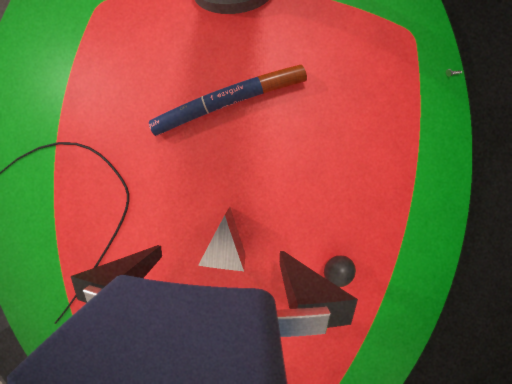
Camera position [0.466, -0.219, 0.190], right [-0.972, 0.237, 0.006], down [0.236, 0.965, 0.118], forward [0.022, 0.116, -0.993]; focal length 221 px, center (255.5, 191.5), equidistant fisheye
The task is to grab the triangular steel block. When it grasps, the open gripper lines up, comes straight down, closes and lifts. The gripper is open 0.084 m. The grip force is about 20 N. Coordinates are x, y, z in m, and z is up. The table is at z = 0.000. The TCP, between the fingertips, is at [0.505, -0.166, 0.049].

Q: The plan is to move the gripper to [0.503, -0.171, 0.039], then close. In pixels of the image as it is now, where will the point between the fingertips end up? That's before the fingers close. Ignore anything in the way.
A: [220, 243]

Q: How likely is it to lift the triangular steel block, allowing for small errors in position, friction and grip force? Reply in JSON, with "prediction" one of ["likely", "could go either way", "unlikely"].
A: {"prediction": "unlikely"}
